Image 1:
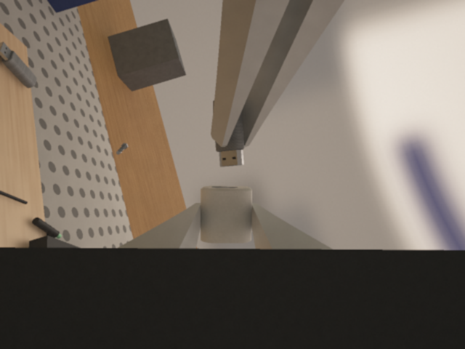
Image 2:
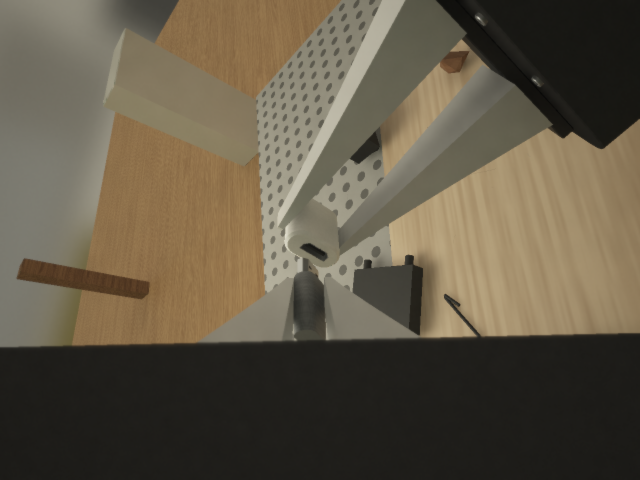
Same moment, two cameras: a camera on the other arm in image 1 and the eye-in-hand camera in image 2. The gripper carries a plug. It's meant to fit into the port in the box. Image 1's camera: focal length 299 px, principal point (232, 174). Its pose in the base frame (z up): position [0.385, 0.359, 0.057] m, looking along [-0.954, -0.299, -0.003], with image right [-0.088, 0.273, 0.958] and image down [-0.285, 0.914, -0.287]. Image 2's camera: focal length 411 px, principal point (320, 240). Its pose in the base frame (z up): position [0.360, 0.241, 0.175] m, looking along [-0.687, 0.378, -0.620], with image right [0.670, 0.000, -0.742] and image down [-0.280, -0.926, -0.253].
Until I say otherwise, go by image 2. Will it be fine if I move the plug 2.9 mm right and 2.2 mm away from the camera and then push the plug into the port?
No. Tilt the plug's tail end 7 degrees towards the camera, pivoting on its leading end. Twist it 24 degrees counterclockwise, as seen from its tail end. Then make that move, and push it straight in.
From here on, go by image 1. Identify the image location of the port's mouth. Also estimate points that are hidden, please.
(224, 187)
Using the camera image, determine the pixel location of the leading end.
(231, 165)
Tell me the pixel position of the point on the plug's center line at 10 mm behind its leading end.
(229, 148)
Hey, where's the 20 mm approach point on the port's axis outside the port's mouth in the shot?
(225, 152)
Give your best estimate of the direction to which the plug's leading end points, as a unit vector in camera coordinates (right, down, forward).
[0.07, 1.00, -0.01]
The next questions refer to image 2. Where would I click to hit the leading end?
(309, 265)
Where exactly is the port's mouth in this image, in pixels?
(315, 251)
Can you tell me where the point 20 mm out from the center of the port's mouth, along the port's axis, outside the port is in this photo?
(315, 281)
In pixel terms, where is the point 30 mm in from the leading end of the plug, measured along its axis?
(309, 321)
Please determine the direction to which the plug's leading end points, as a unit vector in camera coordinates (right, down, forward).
[-0.03, -0.73, 0.68]
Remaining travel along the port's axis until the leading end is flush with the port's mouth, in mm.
12.4 mm
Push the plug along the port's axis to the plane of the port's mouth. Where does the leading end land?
(309, 248)
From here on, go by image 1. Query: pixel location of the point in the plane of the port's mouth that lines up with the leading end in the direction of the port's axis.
(231, 187)
